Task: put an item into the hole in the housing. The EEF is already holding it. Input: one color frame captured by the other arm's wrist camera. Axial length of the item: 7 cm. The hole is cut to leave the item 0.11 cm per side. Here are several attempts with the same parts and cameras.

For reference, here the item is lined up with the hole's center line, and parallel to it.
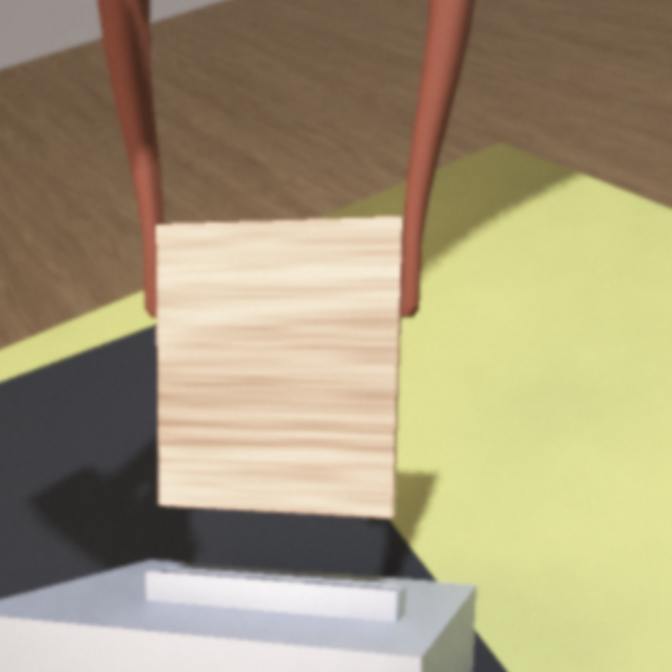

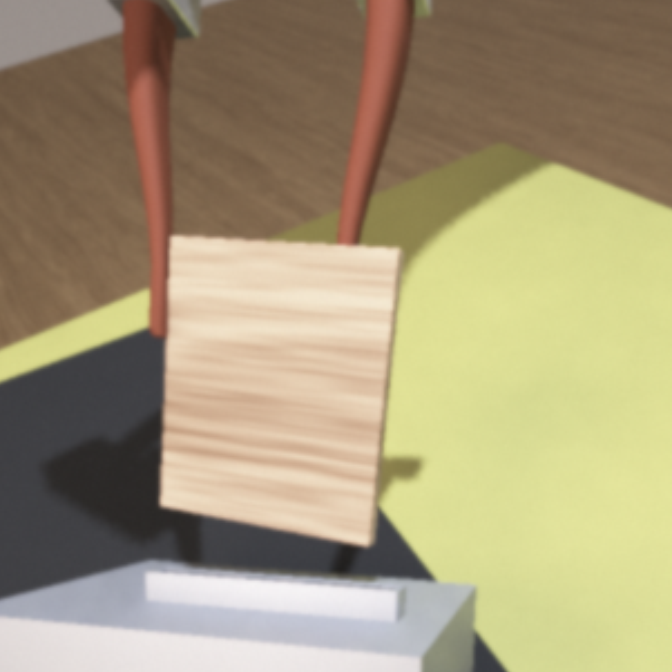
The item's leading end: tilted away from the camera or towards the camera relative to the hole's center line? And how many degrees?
Away, 6°

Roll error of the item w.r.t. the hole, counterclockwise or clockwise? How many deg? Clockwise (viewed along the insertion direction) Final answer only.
Clockwise, 8°

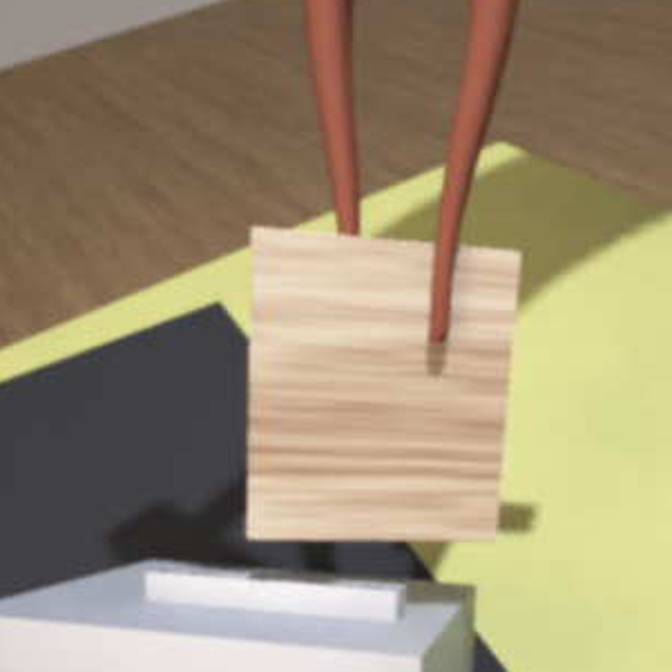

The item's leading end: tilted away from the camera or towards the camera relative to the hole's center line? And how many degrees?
Away, 4°

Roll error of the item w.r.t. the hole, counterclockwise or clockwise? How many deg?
Counterclockwise, 26°
